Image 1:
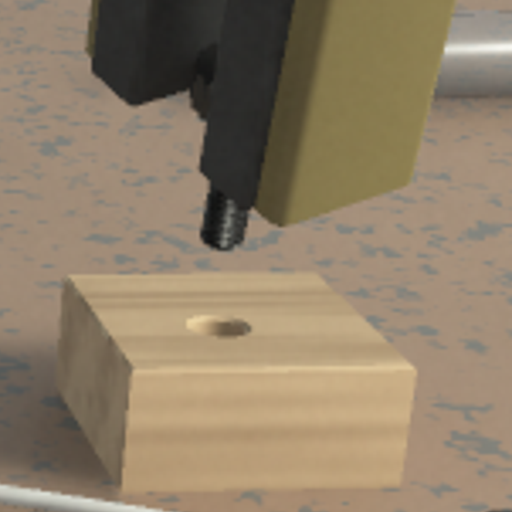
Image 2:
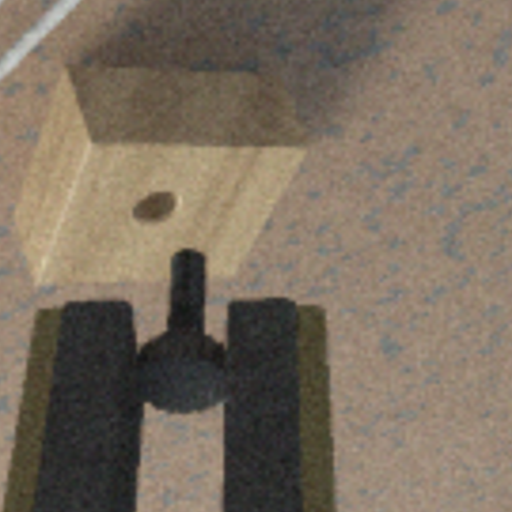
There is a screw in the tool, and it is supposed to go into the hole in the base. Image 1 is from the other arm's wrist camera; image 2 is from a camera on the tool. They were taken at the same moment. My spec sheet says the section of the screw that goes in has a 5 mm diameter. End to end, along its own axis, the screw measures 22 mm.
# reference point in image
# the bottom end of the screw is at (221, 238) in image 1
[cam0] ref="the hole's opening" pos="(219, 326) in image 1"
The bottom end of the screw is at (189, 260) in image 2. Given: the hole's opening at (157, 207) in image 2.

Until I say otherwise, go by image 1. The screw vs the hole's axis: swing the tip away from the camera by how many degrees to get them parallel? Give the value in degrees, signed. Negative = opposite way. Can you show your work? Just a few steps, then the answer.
If it were straight, the screw would be seen about 74° from end-on
It's seen about 53° from end-on
Its tail end leans 74 - 53 = 21° towards the camera, so its tip points away from the camera
So: -21

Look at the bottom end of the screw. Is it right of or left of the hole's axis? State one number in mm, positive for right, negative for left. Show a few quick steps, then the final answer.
Tip at (221, 238), hole at (219, 326)
Gap along the axis ≈ 9.6 mm
Pushed straight in, it lands at (213, 320)
Its miss has a component of 6.3 px left
Scale that way ≈ 9.09 px/mm
Offset = 6.3 / 9.09 = 0.7 mm
So: -0.7

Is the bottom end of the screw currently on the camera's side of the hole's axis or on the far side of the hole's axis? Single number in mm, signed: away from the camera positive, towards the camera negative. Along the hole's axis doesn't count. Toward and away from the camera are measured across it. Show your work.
Image 1: tip at (221, 238), hole at (219, 326)
Image 2: tip at (189, 260), hole at (157, 207)
Let g be the gap along the axis, d the offset away from image 1's camera, and s the offset to the right in image 1
s ≈ -0.7 mm
In image 1 it looks 9.6 mm out along the axis: 0.95 g + 0.32 d = 9.6
In image 2 it looks 1.7 mm across the axis (right is positive): 0.67 d - 0.74 s = 1.7
Solving: g = 9.5 mm, d = 1.8 mm
So: 1.8

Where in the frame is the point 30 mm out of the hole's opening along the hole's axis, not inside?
(246, 58)

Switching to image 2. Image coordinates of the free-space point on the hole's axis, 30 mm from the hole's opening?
(221, 385)

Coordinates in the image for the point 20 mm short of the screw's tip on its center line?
(183, 372)

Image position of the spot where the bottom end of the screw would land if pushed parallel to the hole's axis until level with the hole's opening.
(170, 207)
